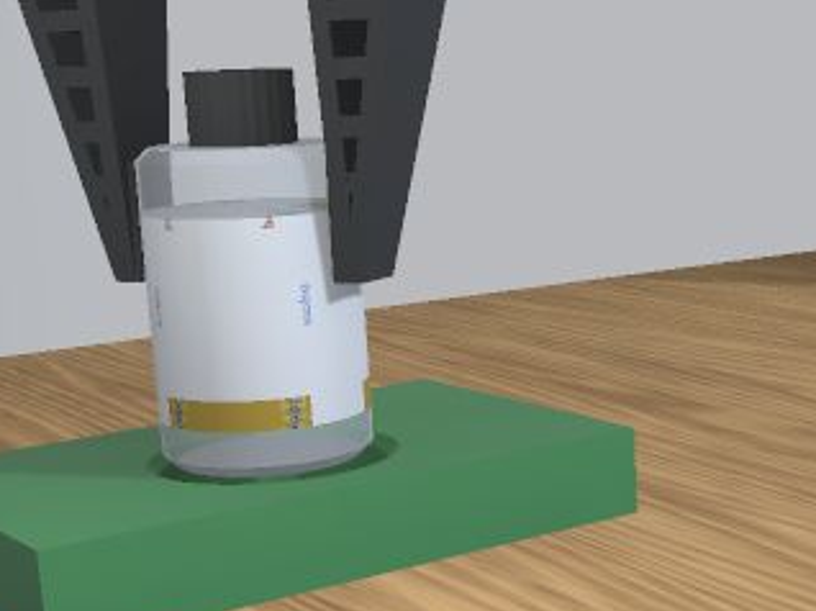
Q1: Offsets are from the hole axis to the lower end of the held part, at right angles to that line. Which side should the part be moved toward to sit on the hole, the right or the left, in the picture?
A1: right
